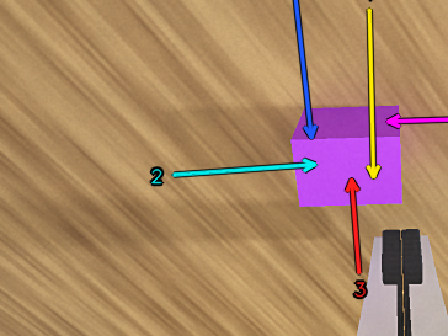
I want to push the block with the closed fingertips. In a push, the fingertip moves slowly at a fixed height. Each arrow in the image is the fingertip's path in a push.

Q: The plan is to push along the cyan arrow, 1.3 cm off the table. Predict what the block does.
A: It slides along with almost no turn.
